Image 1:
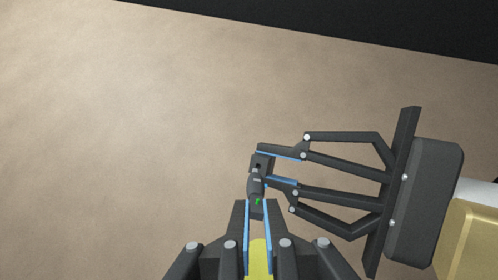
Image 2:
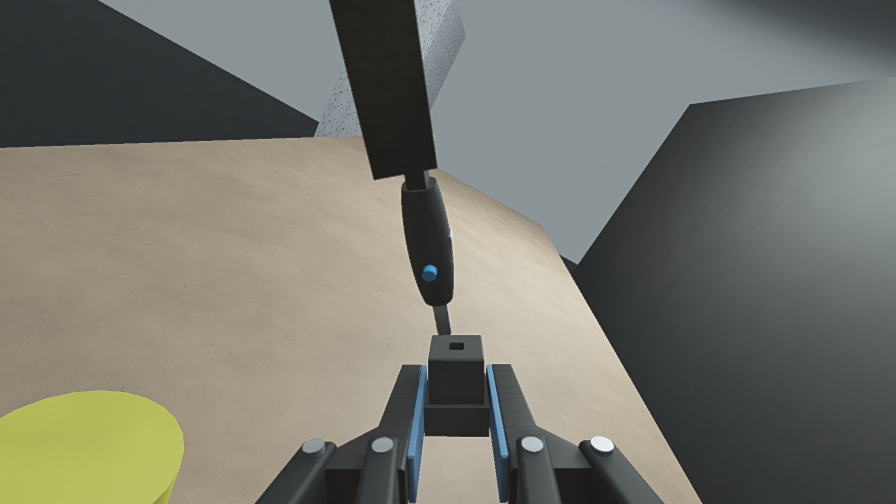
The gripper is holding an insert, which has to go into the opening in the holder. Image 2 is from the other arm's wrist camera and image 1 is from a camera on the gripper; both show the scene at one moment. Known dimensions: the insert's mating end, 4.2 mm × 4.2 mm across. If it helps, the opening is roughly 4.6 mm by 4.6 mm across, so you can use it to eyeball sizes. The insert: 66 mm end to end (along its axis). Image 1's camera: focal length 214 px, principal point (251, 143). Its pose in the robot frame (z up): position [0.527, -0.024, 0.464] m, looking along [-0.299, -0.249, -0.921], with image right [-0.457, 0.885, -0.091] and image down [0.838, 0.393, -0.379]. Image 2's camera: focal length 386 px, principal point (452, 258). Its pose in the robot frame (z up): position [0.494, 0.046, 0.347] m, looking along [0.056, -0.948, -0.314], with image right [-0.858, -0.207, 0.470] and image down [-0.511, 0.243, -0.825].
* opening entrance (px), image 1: (258, 166)
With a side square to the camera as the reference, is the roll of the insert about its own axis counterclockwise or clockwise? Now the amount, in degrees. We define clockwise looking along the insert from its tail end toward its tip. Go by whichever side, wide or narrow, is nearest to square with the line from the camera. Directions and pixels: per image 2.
Hard to tell from this view: somewhere between 22° clockwise and 12° counterclockwise. A closer look or another angle would help.
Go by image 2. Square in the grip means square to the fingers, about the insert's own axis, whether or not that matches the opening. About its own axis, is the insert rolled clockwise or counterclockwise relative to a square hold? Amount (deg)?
Unclear from this view: somewhere between 22° clockwise and 12° counterclockwise. I'd look again from closer, or from another side.
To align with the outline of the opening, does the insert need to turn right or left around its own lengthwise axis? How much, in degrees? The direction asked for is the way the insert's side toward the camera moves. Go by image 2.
Hard to tell from this view: somewhere between 20° left and 14° right. A closer look or another angle would help.
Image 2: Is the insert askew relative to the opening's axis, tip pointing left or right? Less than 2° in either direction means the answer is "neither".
right
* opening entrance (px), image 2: (456, 346)
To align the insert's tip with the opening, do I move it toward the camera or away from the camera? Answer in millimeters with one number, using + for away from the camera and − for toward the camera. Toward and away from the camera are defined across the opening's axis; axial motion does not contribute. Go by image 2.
-1
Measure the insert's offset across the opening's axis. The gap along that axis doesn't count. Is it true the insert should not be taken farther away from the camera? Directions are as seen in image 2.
Yes
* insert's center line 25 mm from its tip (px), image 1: (255, 183)
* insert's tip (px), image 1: (254, 170)
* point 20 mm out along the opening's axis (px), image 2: (455, 282)
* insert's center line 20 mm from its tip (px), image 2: (435, 276)
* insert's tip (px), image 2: (444, 330)
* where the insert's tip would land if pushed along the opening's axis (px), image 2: (445, 344)
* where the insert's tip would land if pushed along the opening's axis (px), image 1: (256, 169)
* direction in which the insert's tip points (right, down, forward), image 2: [0.12, 0.83, 0.54]
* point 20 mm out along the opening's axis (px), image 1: (251, 170)
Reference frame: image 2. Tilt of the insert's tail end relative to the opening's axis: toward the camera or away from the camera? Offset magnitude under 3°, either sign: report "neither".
toward
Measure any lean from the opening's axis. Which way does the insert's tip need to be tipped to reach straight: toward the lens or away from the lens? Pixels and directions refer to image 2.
Toward the lens, by 19°.
